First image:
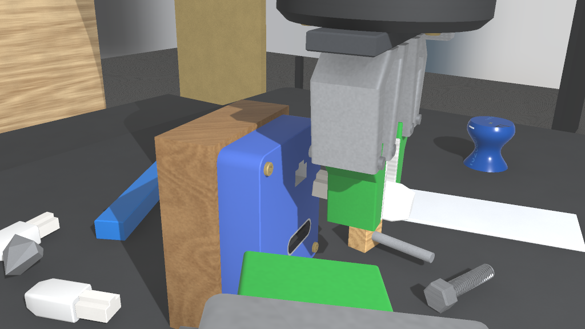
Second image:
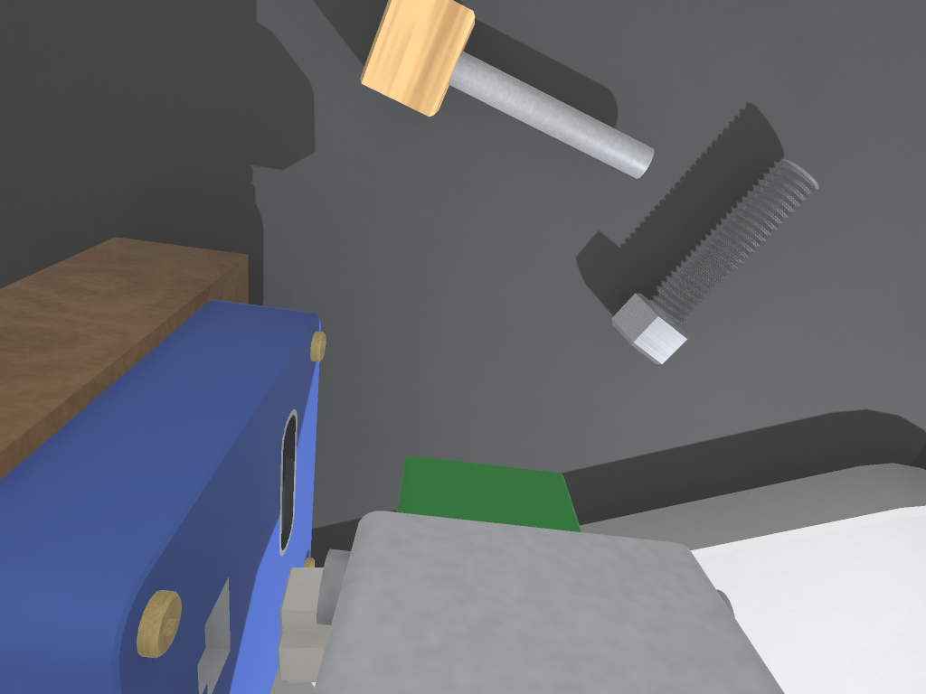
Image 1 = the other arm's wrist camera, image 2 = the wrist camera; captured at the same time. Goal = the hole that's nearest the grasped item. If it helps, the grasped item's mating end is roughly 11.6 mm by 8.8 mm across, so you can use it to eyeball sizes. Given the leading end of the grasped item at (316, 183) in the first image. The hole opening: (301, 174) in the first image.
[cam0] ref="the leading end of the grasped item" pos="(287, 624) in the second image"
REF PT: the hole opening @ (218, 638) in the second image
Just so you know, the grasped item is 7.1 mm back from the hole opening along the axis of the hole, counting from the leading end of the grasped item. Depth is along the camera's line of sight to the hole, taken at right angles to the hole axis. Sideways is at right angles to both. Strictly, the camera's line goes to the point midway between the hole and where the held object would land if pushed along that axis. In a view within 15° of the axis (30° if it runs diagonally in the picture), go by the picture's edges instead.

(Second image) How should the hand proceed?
Swing the grasped item's back end 6 degrees down in the image, pivoting on its leading end. Move the grasped item 2.3 mm down in the image and 1.7 mm closer to the camera. Then slide it straight in.
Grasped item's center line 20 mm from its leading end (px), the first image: (362, 194)
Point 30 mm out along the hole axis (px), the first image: (369, 186)
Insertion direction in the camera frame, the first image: [-0.91, -0.16, 0.38]
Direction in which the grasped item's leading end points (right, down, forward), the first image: [-0.93, -0.22, 0.29]
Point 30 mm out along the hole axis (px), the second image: (475, 666)
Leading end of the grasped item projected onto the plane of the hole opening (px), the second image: (227, 618)
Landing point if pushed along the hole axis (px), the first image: (301, 180)

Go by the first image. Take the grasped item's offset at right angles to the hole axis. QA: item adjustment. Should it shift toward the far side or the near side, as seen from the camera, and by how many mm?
Near side, 1.3 mm

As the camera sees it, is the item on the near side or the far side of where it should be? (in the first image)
the far side

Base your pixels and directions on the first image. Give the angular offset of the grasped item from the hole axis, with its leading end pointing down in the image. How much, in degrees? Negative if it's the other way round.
-3

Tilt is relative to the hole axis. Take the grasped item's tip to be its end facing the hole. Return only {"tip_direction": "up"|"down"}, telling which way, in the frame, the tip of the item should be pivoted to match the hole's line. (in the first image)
{"tip_direction": "down"}
